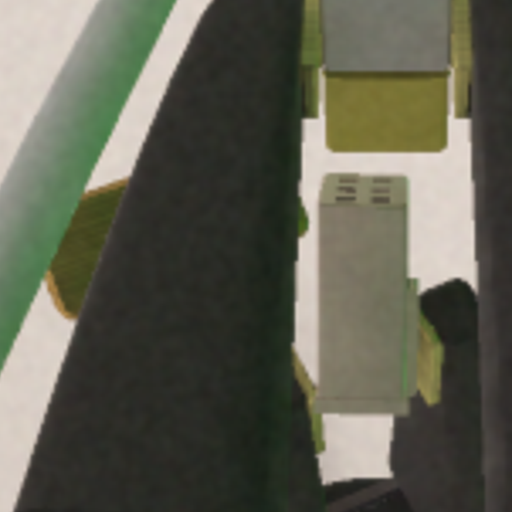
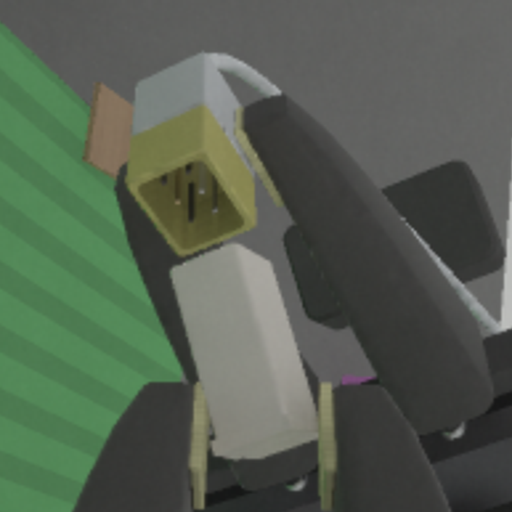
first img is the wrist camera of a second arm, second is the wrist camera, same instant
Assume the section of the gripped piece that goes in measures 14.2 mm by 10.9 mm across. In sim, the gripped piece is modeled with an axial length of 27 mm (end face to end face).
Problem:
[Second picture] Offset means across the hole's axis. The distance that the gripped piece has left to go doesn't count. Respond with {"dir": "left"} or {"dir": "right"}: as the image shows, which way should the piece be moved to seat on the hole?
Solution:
{"dir": "left"}

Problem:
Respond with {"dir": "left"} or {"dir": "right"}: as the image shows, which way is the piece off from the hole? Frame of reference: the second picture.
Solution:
{"dir": "right"}

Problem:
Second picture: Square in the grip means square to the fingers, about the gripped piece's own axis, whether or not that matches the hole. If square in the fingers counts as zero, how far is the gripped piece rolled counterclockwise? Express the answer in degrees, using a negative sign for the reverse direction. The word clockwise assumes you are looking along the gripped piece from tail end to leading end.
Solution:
+22

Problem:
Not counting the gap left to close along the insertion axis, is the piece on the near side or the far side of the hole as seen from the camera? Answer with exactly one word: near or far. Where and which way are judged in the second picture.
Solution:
far

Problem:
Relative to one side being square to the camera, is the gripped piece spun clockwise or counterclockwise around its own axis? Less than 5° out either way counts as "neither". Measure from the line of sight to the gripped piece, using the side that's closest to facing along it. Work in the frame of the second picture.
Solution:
counterclockwise

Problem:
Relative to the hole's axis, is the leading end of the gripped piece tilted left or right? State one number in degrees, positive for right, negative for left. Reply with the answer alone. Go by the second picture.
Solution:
-15

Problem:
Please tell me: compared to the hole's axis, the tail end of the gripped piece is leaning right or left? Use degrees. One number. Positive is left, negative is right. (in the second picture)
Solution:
-15

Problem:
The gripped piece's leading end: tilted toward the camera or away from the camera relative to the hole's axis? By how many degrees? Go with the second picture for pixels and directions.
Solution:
toward, 28°

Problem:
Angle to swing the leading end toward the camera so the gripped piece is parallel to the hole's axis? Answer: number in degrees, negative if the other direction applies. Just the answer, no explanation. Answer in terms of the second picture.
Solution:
-28
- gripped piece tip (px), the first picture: (364, 188)
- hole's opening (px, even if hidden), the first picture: (386, 102)
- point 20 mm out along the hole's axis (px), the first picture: (386, 213)
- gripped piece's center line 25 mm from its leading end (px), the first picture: (362, 373)
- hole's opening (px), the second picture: (191, 206)
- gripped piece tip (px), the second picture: (221, 265)
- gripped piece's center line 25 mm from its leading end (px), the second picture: (269, 429)
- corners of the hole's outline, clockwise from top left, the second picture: (134, 187), (201, 157), (247, 225), (182, 252)
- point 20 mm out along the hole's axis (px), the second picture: (190, 298)
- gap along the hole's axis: 10.9 mm
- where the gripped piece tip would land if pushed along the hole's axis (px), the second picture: (220, 217)
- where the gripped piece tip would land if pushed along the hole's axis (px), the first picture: (363, 126)

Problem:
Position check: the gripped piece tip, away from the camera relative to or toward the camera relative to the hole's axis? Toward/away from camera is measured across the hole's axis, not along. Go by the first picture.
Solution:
toward
